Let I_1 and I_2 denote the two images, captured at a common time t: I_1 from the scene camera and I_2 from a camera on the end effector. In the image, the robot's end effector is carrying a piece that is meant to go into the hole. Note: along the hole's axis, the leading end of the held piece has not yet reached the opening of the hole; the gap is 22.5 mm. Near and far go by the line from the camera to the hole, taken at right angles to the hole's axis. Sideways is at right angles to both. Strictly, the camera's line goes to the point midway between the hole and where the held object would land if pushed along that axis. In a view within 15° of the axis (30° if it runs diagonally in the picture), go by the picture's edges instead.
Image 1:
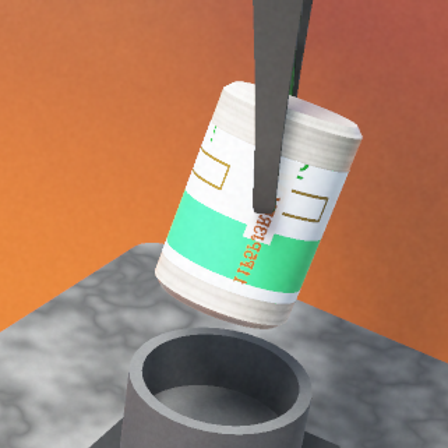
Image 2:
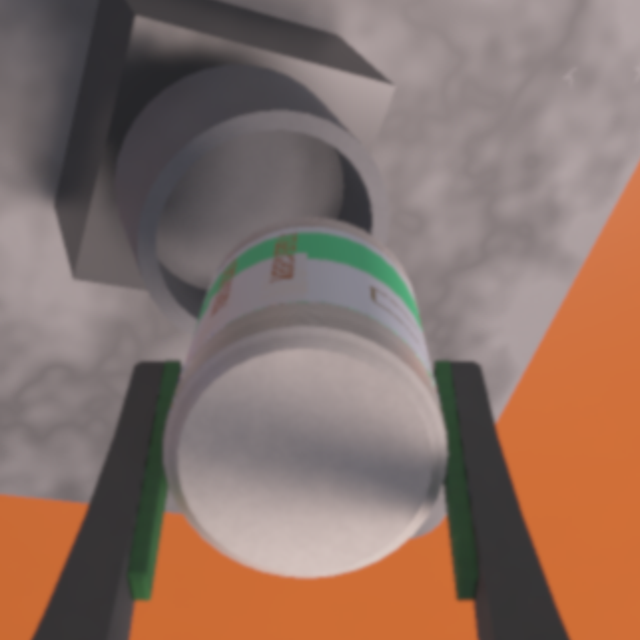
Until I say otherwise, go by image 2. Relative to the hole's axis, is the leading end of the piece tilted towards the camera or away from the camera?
away
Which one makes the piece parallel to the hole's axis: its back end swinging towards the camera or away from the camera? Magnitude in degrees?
away, 18°
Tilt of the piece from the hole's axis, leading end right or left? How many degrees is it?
right, 11°
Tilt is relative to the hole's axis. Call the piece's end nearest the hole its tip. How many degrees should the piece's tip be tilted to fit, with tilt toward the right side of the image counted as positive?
-11°
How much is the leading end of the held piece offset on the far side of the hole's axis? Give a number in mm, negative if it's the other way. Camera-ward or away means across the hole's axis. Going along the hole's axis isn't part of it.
3.5
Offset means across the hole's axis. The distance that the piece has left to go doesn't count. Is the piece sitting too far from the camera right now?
Yes
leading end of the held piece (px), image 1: [218, 302]
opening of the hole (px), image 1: [220, 378]
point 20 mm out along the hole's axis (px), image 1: [231, 311]
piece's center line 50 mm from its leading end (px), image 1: [294, 107]
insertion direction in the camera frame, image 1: [-0.06, 0.83, 0.55]
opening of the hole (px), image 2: [267, 238]
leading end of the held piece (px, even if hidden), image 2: [310, 316]
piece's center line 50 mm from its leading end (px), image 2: [305, 462]
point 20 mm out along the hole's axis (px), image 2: [300, 291]
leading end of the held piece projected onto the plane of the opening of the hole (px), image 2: [273, 255]
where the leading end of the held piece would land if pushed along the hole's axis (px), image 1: [206, 377]
